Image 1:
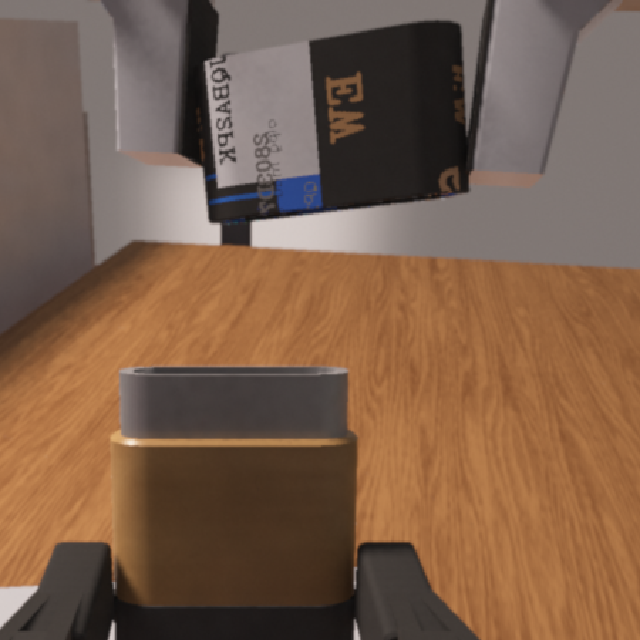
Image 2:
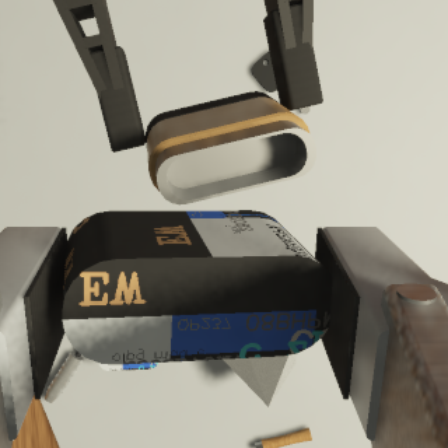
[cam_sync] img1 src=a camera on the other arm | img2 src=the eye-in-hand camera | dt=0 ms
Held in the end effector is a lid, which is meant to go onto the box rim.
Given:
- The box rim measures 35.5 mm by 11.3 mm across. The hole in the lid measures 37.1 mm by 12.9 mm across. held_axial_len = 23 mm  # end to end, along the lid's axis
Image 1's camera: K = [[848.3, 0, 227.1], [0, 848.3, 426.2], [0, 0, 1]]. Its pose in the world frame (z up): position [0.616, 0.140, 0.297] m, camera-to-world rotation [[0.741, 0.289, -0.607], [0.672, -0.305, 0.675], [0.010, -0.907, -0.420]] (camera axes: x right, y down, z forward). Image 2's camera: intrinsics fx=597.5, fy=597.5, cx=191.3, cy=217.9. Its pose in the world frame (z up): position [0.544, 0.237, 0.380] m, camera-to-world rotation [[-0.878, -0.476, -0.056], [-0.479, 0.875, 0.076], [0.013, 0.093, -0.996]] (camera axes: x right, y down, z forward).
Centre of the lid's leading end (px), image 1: (335, 209)
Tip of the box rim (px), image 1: (233, 370)
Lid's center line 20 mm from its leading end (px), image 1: (324, 75)
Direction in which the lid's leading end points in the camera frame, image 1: [0.10, 0.98, 0.18]
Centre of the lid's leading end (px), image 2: (179, 253)
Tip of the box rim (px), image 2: (237, 166)
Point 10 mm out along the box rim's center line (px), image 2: (244, 179)
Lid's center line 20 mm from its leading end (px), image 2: (200, 300)
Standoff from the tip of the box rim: 2.5 cm
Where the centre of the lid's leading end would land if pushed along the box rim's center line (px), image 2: (172, 210)
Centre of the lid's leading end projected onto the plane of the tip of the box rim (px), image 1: (332, 365)
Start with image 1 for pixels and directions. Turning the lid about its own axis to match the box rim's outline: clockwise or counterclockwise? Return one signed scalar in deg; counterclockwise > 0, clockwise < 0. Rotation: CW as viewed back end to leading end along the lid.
16
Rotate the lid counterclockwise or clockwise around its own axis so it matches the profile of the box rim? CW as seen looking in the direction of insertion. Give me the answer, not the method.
Counterclockwise
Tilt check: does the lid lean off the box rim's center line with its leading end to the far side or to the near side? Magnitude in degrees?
Far side, 1 degree
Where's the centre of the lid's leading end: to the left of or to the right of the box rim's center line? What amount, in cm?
Right, 1.6 cm
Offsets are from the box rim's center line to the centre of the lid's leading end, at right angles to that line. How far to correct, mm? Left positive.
16 mm
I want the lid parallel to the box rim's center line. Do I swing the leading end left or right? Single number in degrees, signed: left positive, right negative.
6
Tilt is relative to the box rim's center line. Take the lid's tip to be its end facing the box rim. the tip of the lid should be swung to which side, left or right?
left
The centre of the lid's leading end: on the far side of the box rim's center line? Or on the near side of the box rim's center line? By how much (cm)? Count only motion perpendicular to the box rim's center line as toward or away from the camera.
Far side, 0.7 cm
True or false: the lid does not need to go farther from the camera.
True
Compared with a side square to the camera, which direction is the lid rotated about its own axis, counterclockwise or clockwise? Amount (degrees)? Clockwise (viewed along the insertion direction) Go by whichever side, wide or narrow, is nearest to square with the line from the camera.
Clockwise, 9 degrees
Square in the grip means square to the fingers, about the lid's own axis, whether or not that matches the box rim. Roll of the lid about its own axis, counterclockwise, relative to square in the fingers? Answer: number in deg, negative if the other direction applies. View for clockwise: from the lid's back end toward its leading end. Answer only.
-3
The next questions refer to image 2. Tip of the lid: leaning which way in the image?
Left
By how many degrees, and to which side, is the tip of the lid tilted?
6° to the left
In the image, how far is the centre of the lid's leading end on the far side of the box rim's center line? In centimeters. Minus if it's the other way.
0.4
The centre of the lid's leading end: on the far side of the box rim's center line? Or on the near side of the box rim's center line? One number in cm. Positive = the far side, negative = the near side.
0.4
